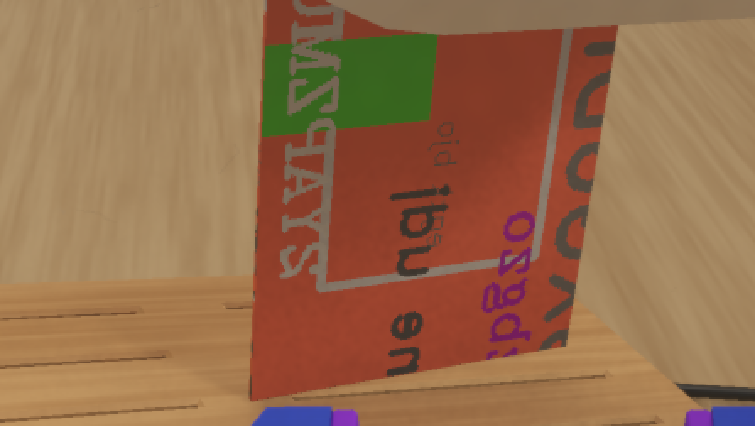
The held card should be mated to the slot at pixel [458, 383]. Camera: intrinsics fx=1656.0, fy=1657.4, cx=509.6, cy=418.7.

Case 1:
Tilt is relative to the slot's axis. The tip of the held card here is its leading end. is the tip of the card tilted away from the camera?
yes

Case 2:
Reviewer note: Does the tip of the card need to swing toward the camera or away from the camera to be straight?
The tip needs to swing 7° toward the camera.

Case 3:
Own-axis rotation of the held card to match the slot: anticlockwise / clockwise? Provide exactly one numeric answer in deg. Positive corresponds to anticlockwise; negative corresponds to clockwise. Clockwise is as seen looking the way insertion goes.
-2

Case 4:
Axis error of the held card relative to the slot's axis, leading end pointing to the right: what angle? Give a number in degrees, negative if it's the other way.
2

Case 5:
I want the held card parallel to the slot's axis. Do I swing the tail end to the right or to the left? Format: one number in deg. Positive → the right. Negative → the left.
2

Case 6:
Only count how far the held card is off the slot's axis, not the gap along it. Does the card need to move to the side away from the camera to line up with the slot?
Yes

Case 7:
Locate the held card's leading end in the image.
(414, 371)

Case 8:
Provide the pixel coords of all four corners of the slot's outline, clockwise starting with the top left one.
(298, 393), (600, 371), (604, 375), (301, 397)

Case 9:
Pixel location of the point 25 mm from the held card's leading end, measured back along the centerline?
(429, 229)

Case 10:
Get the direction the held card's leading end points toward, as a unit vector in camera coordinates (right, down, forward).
[-0.12, 0.82, 0.56]

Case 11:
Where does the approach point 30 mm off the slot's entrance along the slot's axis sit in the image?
(485, 205)

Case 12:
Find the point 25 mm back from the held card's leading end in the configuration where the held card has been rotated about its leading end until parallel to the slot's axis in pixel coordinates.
(435, 221)

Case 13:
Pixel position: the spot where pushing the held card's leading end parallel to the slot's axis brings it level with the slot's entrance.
(412, 386)
